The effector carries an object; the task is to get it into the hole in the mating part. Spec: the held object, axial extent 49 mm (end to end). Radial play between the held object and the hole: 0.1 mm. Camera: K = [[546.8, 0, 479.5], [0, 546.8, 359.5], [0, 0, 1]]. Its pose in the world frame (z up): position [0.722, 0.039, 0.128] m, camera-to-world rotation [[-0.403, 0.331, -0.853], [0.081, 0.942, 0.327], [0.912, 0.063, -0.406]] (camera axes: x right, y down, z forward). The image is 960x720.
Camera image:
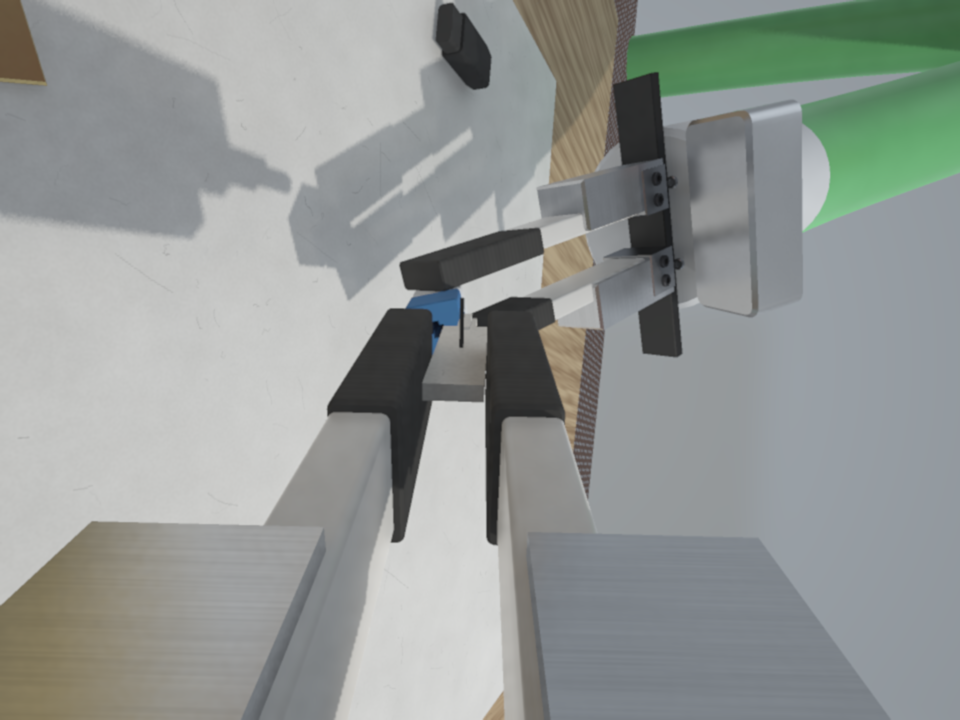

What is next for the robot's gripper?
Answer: Twist the object 13° counterclockwise, as seen from its back end. Shift the object 8 mm left and 7 mm to the far side. Then push it straight in.
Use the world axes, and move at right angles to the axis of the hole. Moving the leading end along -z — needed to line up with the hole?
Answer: yes
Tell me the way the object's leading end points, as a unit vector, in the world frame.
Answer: [-0.93, 0.03, -0.38]
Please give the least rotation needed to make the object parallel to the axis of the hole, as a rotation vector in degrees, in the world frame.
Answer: [-1, -1, 1]
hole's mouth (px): (436, 329)
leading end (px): (468, 320)
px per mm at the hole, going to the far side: 3.6
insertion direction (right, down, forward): [0.01, -0.33, 0.94]
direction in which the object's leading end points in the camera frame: [0.03, -0.31, 0.95]
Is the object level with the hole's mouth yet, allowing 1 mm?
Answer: no
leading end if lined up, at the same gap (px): (433, 338)
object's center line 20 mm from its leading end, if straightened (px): (465, 345)
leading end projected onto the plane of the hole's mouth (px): (469, 312)
